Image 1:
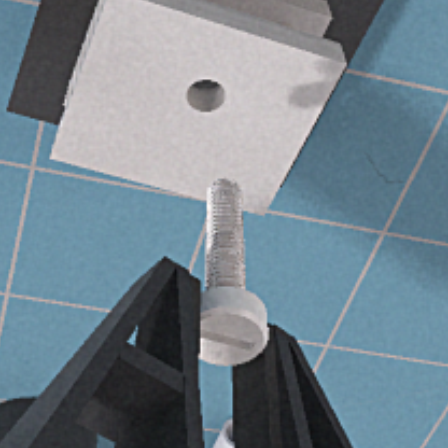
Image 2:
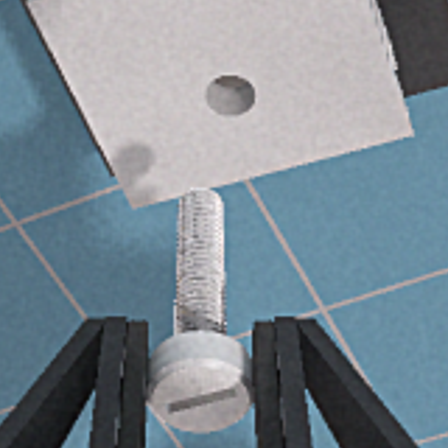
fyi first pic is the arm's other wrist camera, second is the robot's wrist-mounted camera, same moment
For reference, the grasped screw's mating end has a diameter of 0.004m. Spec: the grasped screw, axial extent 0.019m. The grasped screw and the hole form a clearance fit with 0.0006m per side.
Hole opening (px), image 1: [206, 96]
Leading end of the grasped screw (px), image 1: [224, 190]
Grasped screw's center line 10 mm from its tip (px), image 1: [225, 258]
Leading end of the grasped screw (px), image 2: [200, 203]
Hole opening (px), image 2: [230, 96]
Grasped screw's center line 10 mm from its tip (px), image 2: [200, 293]
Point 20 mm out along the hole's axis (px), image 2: [228, 239]
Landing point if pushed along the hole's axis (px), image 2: [205, 95]
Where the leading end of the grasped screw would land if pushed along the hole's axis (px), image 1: [220, 105]
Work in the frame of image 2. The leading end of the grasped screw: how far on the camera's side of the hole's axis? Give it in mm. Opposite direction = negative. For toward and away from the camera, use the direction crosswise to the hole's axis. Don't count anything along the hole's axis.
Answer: -0.1
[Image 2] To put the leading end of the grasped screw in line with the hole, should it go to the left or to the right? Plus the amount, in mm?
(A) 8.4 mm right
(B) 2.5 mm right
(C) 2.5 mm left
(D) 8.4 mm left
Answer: B
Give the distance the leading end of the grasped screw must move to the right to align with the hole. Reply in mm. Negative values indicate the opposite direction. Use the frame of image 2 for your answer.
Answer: 2.5
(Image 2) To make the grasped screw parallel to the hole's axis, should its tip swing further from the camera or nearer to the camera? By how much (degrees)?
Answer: 0°
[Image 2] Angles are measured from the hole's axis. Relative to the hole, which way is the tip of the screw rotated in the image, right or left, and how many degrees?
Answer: Left, 2 degrees
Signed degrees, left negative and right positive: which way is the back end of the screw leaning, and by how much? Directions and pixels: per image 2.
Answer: +2°
